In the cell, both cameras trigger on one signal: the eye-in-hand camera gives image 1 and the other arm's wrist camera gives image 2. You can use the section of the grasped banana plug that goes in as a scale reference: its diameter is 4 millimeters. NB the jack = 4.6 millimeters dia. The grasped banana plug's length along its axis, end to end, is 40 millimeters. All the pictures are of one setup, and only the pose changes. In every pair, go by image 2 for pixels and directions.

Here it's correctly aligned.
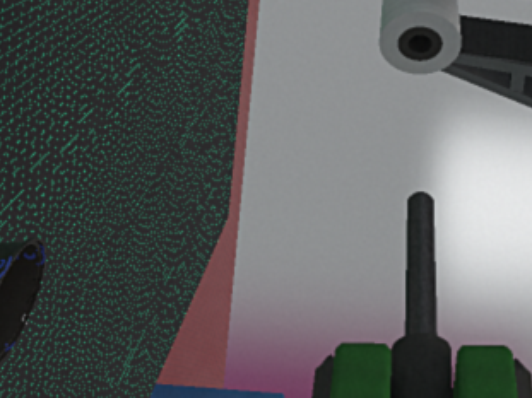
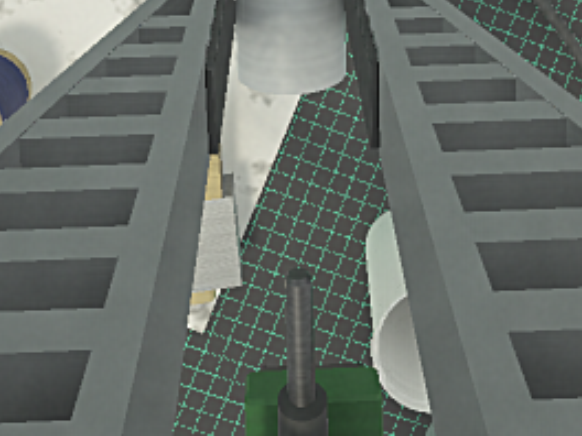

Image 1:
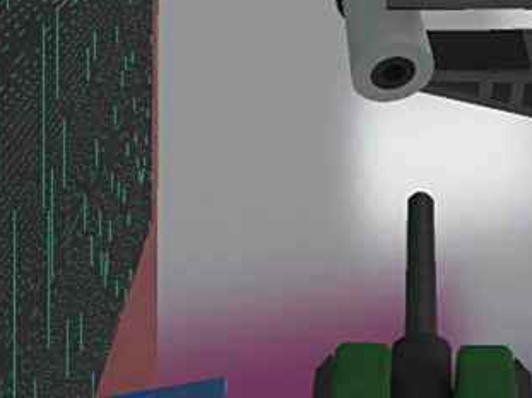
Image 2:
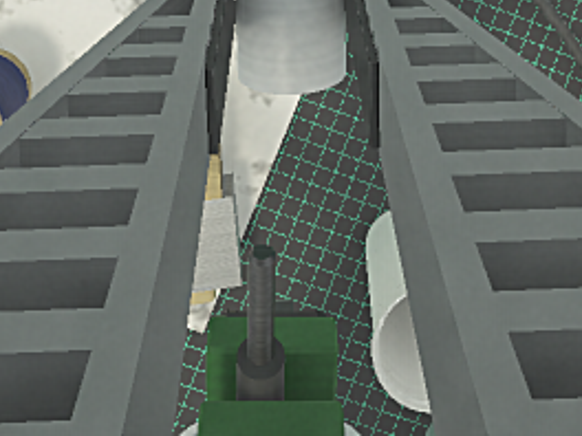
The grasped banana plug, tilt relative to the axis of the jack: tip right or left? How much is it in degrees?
2° right

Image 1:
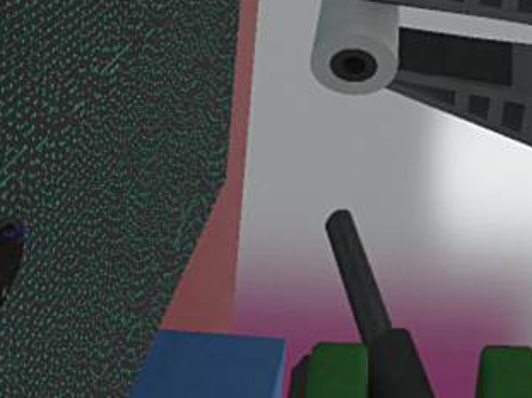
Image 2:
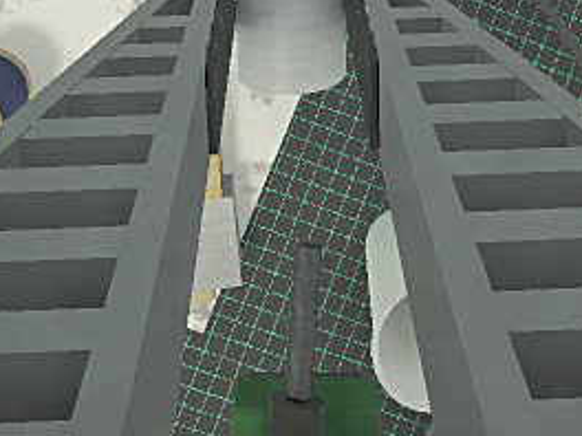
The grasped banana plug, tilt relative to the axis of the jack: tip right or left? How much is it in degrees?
7° right

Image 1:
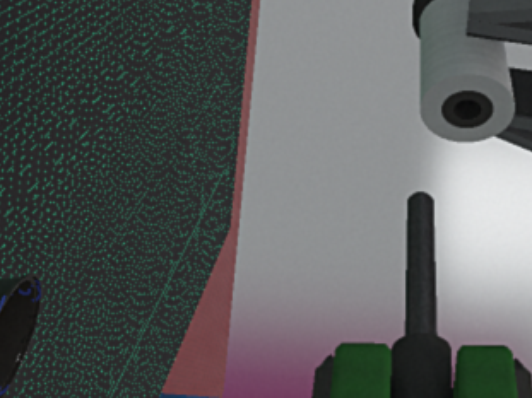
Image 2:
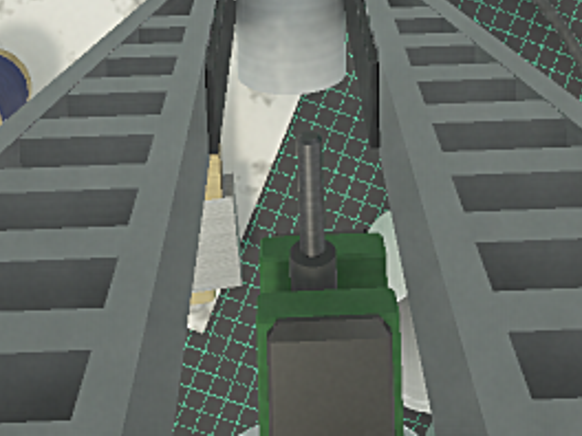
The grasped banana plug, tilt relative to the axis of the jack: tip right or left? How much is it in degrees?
0°
